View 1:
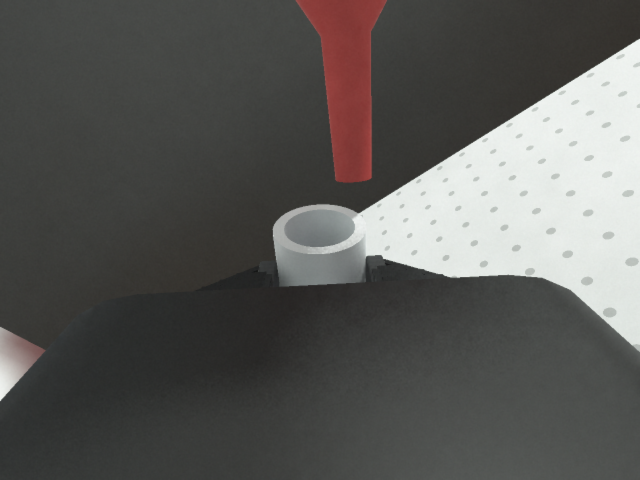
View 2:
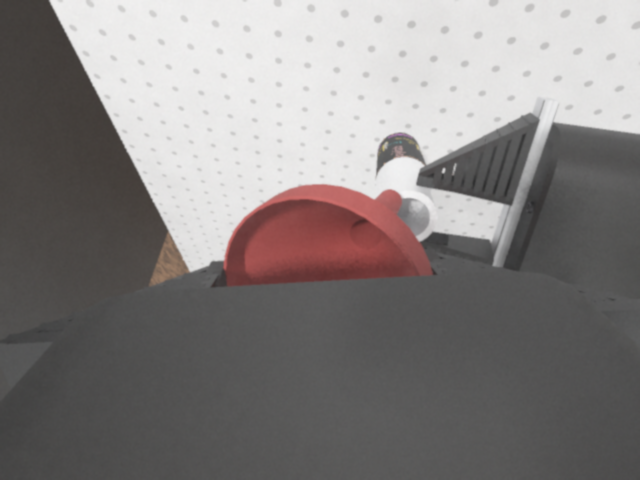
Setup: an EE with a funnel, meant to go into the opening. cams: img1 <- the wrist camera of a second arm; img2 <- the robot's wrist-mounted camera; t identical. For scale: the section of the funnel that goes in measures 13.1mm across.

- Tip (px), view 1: (353, 178)
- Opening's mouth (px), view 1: (319, 226)
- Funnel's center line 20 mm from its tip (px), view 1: (349, 106)
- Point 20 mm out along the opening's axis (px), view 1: (316, 161)
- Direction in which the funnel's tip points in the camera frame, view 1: [0.08, 0.94, 0.33]
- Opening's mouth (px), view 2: (407, 218)
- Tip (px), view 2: (390, 200)
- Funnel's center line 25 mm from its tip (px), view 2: (374, 221)
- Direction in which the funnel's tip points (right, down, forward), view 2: [0.38, -0.40, 0.83]
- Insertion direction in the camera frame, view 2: [0.14, -0.42, 0.90]
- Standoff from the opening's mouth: 10 mm
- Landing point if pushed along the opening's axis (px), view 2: (389, 193)
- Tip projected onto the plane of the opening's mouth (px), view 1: (353, 207)
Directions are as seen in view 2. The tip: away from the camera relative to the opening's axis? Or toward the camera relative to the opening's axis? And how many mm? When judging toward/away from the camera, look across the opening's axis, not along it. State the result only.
13 mm toward
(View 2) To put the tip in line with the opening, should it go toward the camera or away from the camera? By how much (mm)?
13 mm away
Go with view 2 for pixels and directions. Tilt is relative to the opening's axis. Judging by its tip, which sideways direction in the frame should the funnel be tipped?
Left
